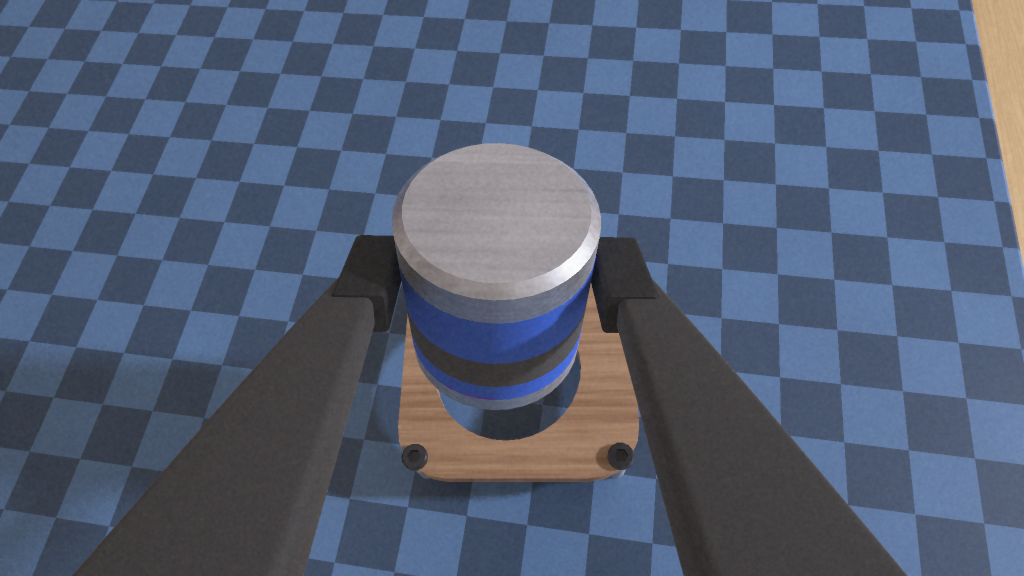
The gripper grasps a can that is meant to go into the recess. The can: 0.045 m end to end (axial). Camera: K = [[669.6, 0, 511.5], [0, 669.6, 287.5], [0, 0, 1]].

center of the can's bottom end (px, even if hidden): (496, 339)
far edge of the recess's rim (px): (490, 302)
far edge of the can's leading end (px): (480, 282)
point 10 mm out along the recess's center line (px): (504, 355)
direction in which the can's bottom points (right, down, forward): [-0.02, 0.59, 0.81]
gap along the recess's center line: 35 mm
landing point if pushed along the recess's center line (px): (507, 384)
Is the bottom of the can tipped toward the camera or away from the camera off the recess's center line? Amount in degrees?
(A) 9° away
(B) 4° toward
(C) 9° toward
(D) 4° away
C
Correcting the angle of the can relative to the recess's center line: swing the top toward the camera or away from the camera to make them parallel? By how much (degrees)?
toward, 9°
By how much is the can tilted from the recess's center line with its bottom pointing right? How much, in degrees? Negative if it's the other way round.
-8
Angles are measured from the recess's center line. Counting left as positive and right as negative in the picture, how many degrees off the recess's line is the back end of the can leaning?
-8°
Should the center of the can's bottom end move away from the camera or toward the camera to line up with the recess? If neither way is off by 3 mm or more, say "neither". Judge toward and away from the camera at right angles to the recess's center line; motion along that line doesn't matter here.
away
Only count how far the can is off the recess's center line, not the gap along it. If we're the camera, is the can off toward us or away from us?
toward us
